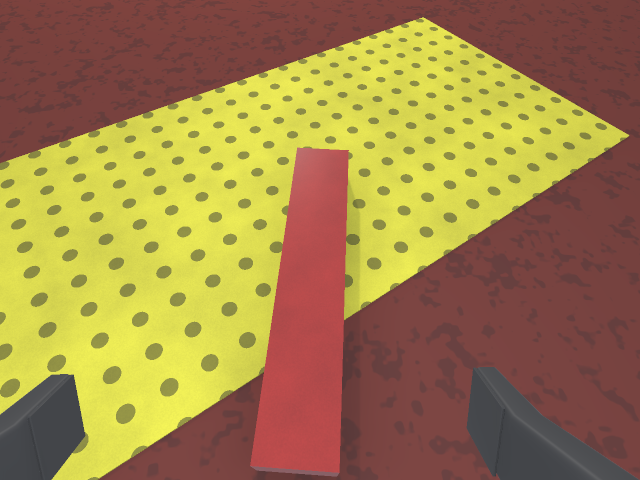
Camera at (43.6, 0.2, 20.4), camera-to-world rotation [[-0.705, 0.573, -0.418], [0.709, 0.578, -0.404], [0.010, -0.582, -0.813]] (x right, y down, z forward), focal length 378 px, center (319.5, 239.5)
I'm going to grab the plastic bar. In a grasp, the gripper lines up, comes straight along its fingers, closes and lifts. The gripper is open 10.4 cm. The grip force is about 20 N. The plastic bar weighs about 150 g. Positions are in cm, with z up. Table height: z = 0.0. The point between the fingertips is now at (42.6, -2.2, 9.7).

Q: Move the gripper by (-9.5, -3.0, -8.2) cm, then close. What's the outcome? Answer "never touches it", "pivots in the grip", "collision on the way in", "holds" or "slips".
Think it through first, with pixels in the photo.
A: Open fingertips: (287, 274) and (465, 271)
Their height above the table: 1.5 cm
Way in: a finger hits the plastic bar at (281, 305).
Answer: collision on the way in
